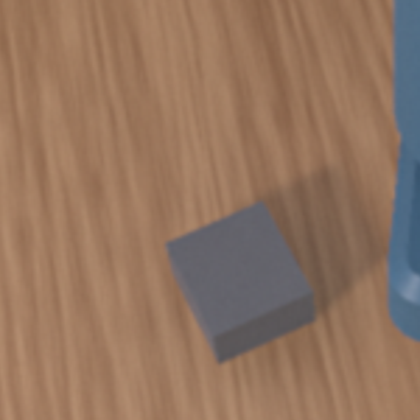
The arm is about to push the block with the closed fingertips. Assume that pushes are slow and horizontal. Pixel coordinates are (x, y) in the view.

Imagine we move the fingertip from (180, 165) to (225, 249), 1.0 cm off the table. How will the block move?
It slides along with almost no turn.
